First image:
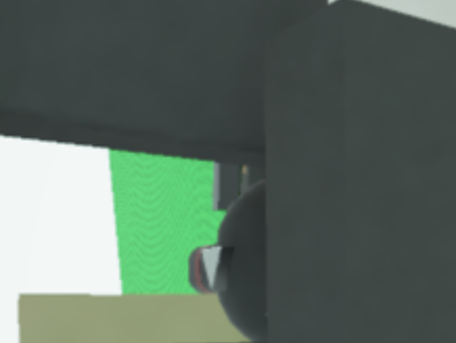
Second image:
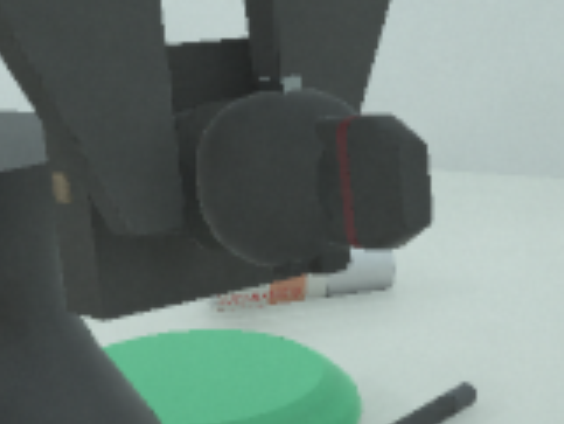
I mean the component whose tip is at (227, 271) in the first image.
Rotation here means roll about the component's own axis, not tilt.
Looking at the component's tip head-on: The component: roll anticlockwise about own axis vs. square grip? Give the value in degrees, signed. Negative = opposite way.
-1
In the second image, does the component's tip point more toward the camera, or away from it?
Toward
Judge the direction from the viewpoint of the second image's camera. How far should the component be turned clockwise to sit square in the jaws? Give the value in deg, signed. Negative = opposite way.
-1
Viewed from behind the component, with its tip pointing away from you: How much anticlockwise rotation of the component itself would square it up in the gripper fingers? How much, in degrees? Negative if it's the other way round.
-1
